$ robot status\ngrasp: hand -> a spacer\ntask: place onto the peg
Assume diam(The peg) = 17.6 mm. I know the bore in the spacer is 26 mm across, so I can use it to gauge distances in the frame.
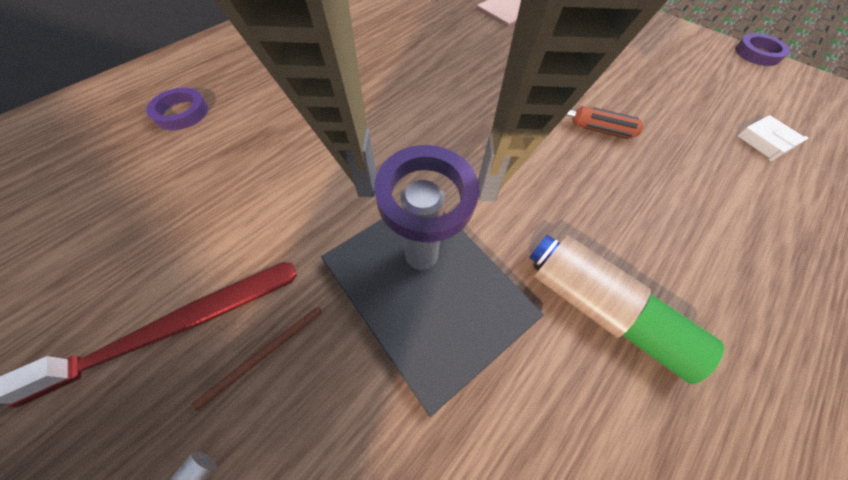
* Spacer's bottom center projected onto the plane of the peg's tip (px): (425, 200)

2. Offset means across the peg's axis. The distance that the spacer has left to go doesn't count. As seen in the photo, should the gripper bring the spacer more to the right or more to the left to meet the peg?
It should bring it more to the left.
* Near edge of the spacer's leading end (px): (424, 242)

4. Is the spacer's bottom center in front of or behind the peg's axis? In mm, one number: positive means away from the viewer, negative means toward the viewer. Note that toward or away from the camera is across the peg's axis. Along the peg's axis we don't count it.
-3.5

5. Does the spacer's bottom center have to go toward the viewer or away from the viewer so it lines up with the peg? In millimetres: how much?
Away, 3.5 mm
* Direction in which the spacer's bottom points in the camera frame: [-0.05, 0.43, 0.90]
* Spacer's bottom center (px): (426, 198)
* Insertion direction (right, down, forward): [-0.01, 0.49, 0.87]
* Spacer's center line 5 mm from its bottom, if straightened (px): (426, 189)

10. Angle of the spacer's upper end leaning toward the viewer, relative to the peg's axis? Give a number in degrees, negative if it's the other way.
+4

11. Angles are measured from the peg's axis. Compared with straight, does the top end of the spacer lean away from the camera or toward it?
toward
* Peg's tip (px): (422, 193)
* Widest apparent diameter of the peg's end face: 35 px
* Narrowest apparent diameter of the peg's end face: 28 px
